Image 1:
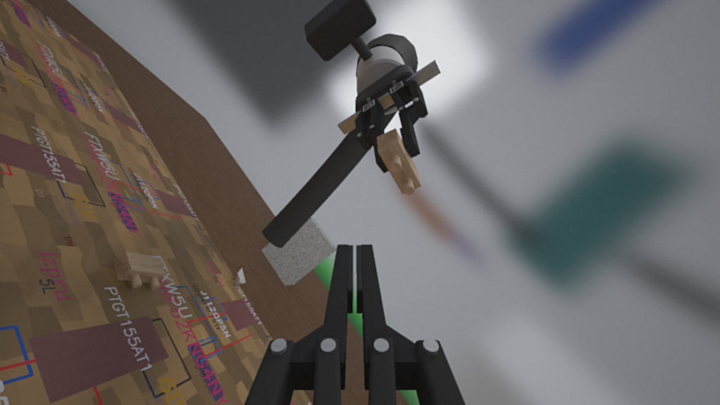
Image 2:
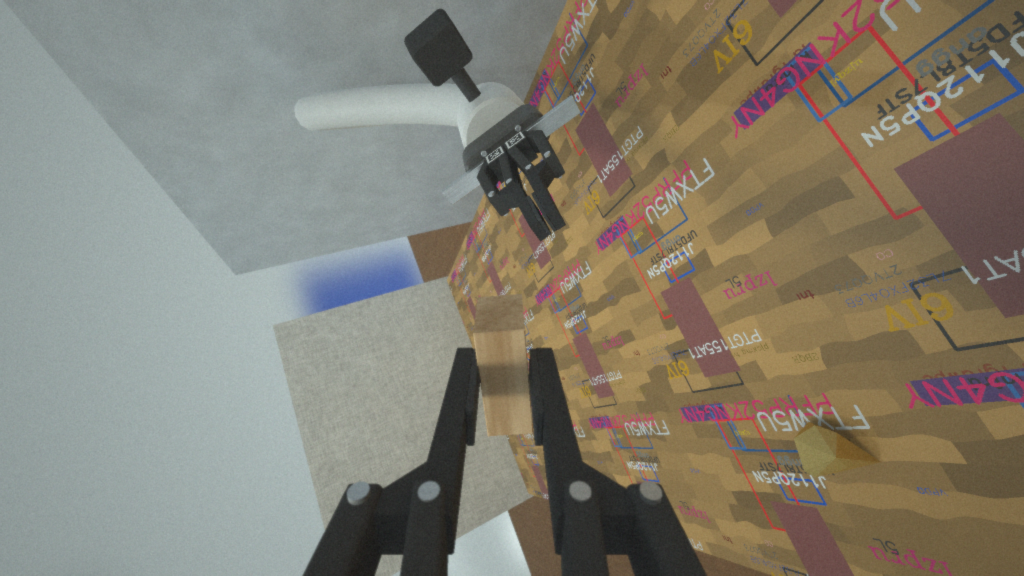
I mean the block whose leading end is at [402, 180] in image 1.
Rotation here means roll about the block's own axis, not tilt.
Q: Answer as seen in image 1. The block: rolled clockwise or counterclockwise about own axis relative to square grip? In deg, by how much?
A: Clockwise, 5.1°
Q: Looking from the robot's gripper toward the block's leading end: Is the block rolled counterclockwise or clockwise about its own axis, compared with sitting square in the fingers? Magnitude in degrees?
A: Counterclockwise, 5.1°
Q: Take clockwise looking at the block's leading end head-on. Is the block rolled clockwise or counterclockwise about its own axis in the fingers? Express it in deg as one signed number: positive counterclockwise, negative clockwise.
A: -5.1
